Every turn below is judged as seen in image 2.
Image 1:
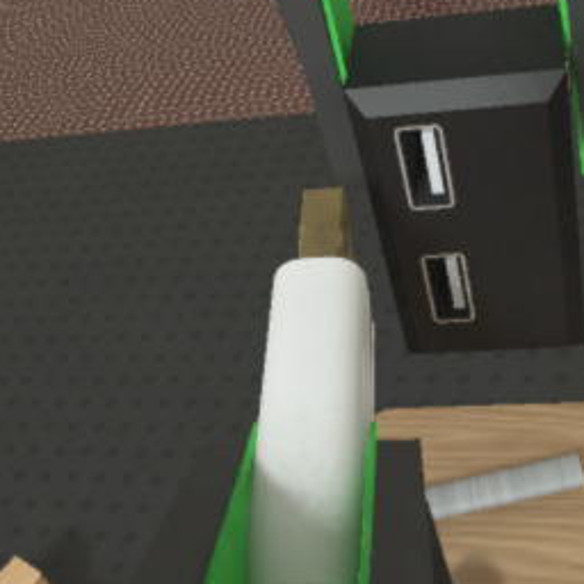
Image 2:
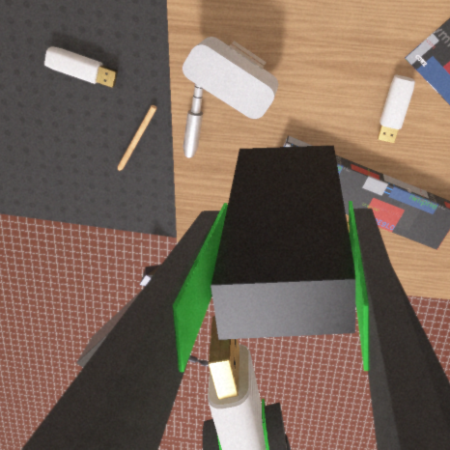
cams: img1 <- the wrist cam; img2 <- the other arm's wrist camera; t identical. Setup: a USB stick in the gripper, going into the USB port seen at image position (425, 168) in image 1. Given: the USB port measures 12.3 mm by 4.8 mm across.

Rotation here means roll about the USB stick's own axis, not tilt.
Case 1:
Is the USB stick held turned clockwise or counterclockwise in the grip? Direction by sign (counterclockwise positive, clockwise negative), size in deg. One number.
-3.9

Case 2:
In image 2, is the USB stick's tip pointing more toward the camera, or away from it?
Toward
